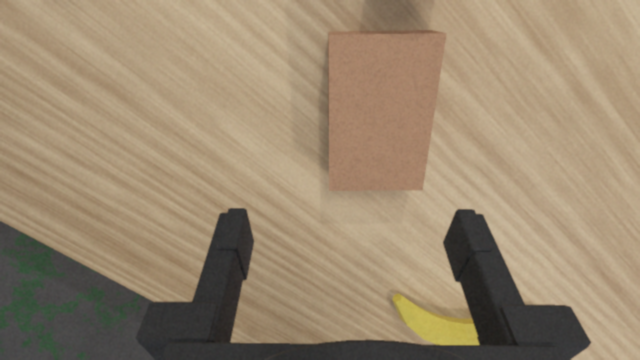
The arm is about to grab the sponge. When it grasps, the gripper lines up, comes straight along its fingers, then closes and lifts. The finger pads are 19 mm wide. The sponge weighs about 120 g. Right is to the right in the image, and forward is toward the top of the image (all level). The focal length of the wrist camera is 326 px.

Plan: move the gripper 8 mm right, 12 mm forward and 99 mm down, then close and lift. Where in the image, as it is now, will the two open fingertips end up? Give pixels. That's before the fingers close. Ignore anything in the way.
(291, 121) and (413, 121)

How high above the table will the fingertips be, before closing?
7 mm

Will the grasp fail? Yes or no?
Yes
